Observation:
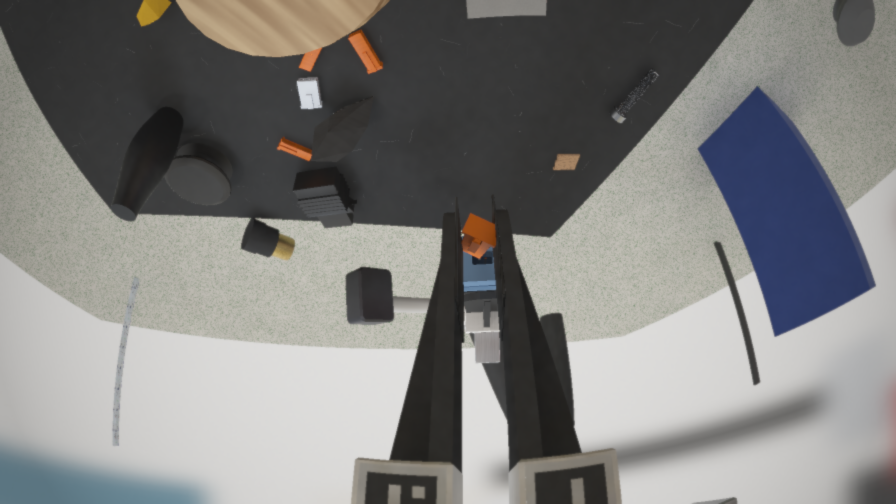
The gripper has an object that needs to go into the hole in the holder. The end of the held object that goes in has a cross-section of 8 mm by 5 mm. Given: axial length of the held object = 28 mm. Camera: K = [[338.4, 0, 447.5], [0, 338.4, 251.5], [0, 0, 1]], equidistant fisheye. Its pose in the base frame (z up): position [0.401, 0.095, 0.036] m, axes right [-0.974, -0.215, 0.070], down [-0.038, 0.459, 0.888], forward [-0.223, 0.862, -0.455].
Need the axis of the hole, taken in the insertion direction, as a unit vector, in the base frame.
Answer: [-0.32, 0.92, -0.21]
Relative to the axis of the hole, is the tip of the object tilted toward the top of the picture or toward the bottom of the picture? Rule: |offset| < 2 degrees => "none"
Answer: Up
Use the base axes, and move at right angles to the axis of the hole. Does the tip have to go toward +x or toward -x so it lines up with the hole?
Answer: -x
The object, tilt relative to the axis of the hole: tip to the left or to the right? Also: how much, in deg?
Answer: Left, 7 degrees
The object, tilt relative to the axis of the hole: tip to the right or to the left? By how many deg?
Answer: Left, 7 degrees
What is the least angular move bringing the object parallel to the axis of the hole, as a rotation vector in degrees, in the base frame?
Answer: [6, 3, 7]
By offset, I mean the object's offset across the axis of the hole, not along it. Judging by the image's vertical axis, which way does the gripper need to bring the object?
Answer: Up
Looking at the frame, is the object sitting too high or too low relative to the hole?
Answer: Too low
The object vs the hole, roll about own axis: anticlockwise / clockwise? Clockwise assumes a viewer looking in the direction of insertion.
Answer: Clockwise
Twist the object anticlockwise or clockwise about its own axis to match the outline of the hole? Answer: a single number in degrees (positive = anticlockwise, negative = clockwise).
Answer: 27
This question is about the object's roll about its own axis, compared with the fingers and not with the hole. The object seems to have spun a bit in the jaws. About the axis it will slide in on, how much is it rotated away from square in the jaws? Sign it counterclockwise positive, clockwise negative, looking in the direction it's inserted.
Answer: -27°
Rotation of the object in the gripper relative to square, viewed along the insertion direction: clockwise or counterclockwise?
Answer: Clockwise
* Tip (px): (472, 247)
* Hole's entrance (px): (482, 257)
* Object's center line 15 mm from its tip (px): (477, 239)
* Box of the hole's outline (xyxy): [471, 250, 493, 264]
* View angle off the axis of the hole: 13 degrees
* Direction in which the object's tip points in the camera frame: [-0.03, 0.15, 0.99]
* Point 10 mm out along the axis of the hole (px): (482, 251)
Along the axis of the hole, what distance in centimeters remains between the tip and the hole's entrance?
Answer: Unclear from nearly end-on: probably 1.40 to 2.90 cm. A look from the side would help.
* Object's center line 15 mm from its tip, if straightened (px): (470, 234)
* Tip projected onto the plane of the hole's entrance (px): (473, 261)
